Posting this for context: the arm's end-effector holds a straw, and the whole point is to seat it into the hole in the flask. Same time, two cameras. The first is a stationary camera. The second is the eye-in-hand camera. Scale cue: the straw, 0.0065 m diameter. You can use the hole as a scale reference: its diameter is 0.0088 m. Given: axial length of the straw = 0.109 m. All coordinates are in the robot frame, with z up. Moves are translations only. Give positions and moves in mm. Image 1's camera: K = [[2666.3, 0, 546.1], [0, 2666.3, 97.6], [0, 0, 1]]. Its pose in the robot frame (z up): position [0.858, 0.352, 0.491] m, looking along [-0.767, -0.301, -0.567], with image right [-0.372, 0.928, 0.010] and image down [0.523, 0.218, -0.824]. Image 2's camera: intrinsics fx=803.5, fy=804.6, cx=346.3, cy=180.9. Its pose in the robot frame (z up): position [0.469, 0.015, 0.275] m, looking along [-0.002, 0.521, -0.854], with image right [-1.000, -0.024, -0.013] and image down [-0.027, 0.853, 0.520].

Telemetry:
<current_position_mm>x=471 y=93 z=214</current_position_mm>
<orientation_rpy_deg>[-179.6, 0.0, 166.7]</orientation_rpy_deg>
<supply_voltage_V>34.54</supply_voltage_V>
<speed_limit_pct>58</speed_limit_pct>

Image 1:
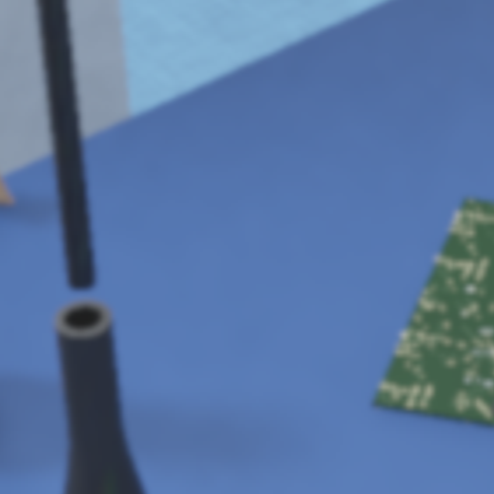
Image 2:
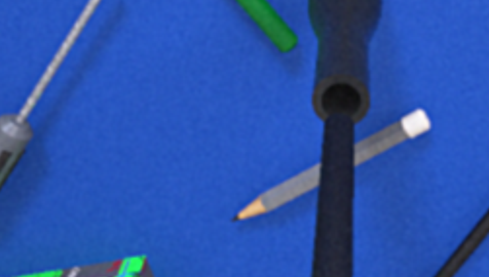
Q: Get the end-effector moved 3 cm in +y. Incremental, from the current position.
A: x=0 y=30 z=0

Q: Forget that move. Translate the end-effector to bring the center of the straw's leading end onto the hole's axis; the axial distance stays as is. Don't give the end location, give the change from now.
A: x=0 y=-1 z=0
